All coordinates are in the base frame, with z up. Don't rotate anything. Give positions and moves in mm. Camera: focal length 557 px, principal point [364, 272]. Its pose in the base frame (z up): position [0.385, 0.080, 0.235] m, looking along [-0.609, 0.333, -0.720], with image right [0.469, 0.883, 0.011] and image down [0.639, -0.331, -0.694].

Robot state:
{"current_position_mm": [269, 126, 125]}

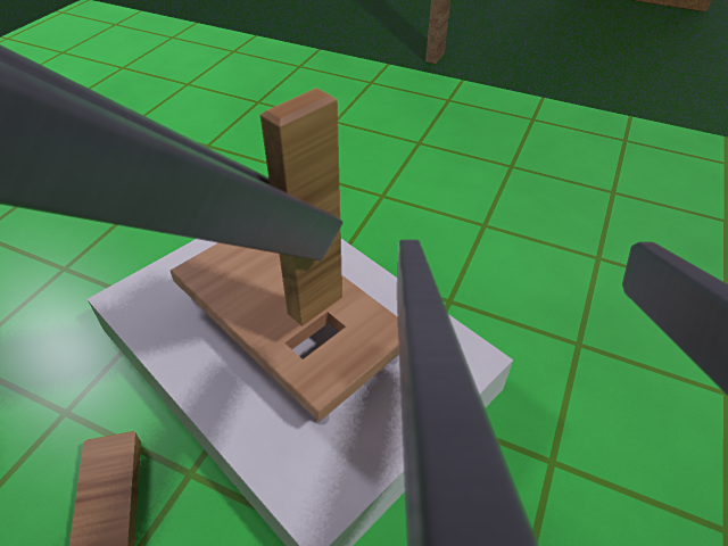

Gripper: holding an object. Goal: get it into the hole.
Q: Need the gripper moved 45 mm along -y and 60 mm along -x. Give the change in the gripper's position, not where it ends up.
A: [-60, -45, 0]
